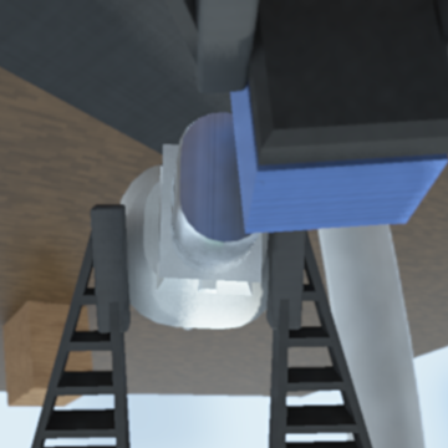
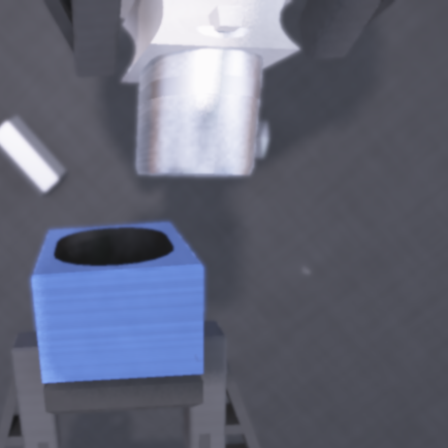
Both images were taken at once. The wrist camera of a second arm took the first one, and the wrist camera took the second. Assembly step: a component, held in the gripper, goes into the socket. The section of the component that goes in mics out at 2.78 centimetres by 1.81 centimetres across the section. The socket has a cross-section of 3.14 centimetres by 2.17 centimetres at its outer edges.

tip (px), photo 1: [224, 176]
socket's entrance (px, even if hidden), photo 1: [311, 134]
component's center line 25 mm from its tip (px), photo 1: [207, 225]
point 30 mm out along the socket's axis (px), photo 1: [286, 217]
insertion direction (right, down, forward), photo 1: [0.00, -0.26, -0.97]
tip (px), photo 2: [190, 174]
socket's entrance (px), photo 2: [112, 243]
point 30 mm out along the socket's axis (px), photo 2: [103, 70]
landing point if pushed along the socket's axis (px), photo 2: [190, 238]
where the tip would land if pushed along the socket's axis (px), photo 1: [228, 139]
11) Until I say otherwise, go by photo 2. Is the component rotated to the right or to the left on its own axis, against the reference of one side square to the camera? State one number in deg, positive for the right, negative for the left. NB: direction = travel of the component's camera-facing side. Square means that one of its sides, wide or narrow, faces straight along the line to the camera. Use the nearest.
15
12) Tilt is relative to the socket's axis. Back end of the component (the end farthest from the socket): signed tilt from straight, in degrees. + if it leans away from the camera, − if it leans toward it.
7°
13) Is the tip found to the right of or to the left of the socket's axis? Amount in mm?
14.5 mm right
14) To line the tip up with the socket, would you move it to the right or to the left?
left
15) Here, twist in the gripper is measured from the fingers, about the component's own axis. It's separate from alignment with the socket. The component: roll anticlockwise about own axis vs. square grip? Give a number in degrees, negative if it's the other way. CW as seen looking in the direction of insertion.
3
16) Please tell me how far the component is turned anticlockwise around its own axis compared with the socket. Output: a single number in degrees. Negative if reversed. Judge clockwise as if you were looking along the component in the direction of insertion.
5
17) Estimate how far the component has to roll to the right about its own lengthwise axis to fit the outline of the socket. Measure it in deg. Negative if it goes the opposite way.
-5
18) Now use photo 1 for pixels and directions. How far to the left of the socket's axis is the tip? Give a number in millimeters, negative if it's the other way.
14.0
